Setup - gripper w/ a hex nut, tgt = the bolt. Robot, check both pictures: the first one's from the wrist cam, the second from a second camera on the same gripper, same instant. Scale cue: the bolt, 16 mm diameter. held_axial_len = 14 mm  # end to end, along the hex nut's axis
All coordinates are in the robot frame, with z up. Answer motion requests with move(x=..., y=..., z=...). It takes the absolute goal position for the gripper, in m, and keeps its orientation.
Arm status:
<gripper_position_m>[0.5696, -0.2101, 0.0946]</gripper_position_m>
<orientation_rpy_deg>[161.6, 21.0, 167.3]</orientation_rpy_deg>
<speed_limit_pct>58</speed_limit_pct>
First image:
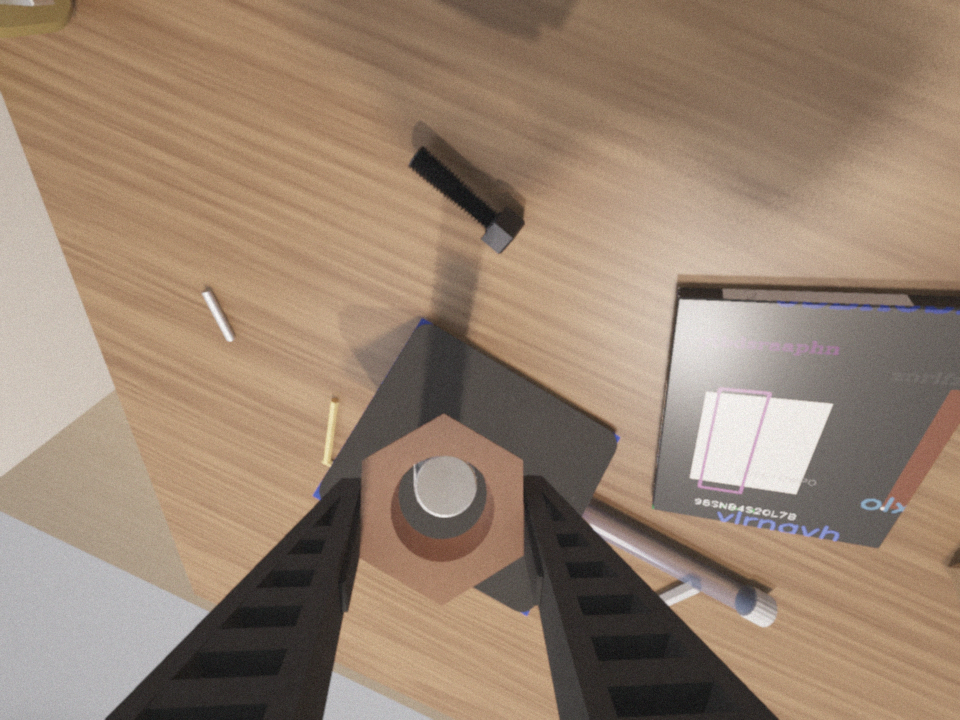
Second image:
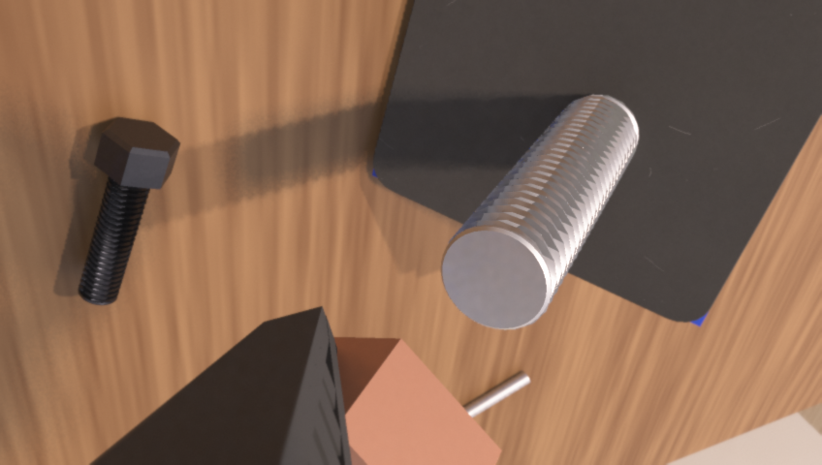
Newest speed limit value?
58%
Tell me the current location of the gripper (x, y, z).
[0.5696, -0.2101, 0.0946]
